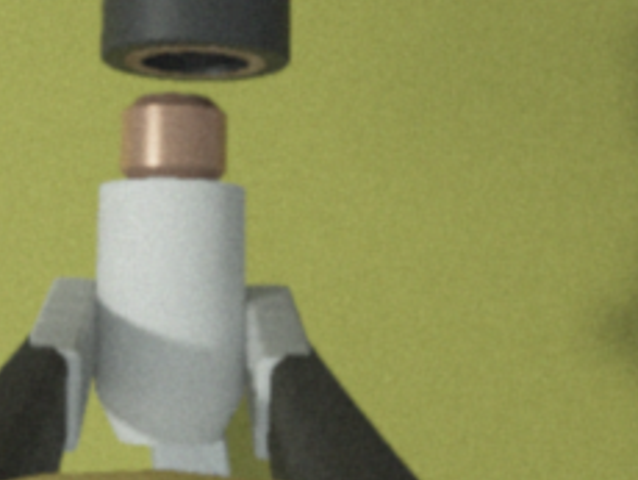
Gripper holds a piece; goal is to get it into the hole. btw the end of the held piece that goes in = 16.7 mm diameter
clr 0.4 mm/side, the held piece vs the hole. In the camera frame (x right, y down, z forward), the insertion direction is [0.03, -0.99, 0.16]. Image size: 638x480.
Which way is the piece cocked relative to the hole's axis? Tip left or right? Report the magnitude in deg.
Left, 1°
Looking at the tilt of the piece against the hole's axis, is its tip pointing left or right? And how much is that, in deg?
Left, 1°
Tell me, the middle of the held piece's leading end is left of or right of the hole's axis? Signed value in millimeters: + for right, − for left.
-3.1
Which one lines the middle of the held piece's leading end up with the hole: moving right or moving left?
Right
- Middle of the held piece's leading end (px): (174, 99)
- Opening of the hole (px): (194, 63)
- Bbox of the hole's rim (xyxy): [139, 50, 250, 75]
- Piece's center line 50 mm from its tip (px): (168, 427)
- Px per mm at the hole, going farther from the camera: 1.4
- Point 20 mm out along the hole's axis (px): (191, 191)
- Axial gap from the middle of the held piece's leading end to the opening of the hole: 5.4 mm
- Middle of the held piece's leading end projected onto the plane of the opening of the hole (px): (175, 65)
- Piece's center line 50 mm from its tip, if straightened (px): (165, 427)
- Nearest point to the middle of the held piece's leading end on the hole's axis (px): (194, 97)
